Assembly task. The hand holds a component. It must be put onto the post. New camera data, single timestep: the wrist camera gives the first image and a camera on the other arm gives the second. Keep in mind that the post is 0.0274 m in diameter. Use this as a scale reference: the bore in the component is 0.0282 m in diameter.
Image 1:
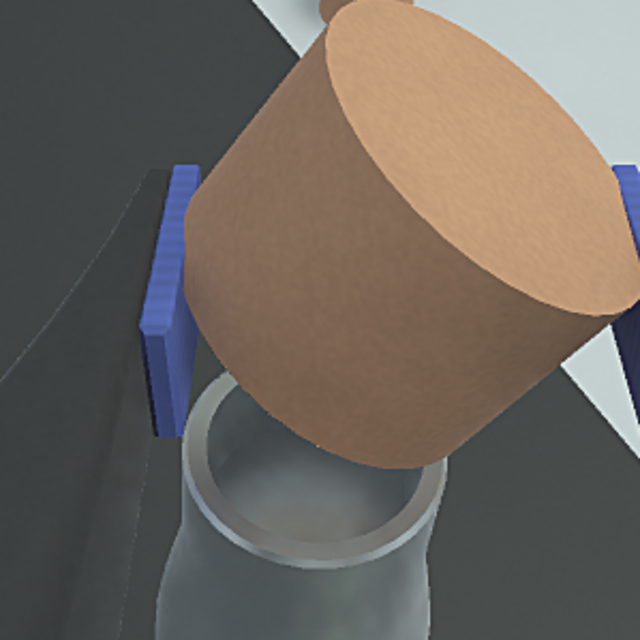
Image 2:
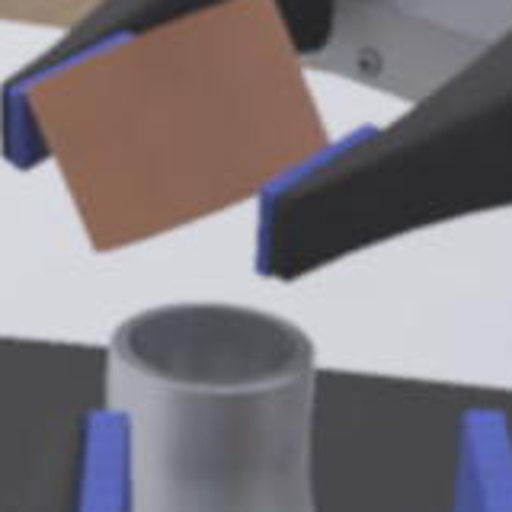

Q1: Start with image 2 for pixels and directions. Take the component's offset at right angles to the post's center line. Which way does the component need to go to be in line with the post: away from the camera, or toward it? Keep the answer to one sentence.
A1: It needs to go away from the camera.

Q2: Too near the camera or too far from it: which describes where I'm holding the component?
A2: Too near the camera.

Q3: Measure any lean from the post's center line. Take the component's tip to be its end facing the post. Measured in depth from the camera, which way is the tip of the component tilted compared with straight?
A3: Toward the camera

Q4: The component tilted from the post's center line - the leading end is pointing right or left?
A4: right

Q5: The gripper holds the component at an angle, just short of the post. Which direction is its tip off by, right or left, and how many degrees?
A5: Right, 25 degrees
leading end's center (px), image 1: [334, 310]
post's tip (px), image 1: [316, 445]
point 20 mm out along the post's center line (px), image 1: [333, 317]
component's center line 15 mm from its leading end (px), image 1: [436, 207]
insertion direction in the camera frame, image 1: [-0.09, 0.69, 0.71]
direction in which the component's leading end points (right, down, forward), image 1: [-0.57, 0.60, 0.55]
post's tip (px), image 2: [212, 342]
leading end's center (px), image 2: [215, 203]
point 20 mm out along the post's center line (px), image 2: [220, 199]
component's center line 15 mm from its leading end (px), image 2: [169, 94]
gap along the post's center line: 19.7 mm
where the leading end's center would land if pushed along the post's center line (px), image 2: [207, 344]
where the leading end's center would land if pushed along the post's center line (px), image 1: [317, 437]

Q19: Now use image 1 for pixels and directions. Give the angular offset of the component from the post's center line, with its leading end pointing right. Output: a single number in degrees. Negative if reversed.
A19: -29
